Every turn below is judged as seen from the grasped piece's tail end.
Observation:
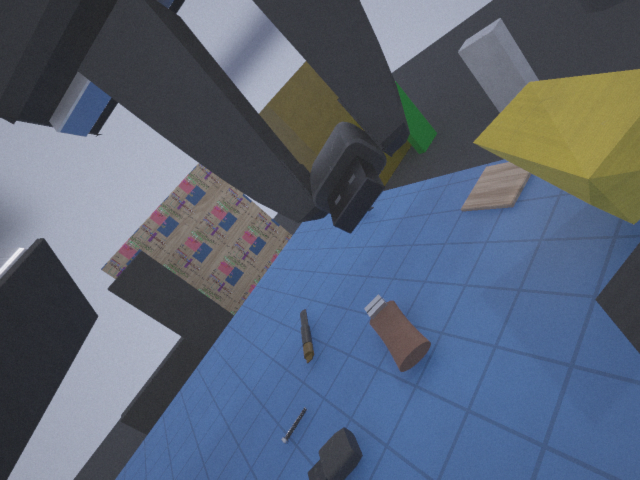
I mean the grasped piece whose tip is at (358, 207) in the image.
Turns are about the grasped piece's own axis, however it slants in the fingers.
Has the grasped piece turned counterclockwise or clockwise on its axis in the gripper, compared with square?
Clockwise
